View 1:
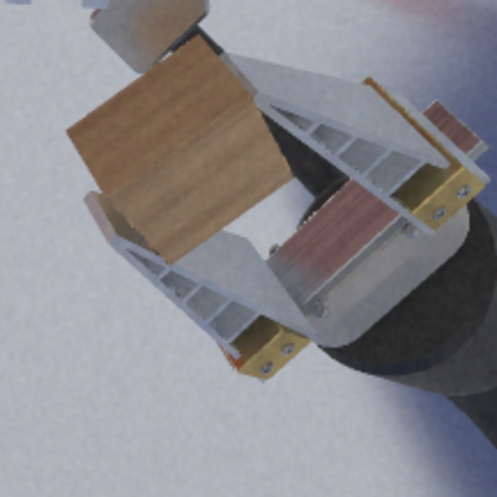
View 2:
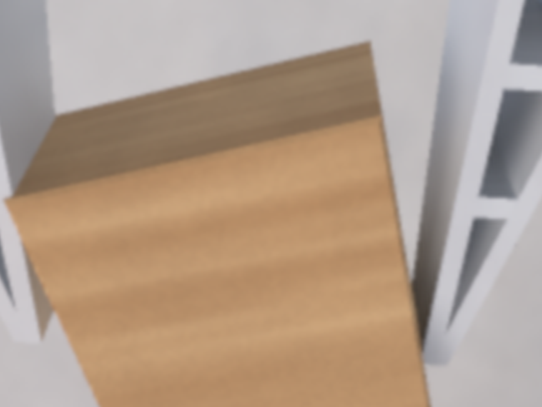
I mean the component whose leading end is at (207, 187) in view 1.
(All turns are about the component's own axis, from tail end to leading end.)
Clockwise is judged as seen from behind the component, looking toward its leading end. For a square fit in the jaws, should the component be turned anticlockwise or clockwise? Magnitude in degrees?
Clockwise, 16.3°

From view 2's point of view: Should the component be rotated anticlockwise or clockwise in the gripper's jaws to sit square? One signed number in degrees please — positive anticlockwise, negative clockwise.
-16.3
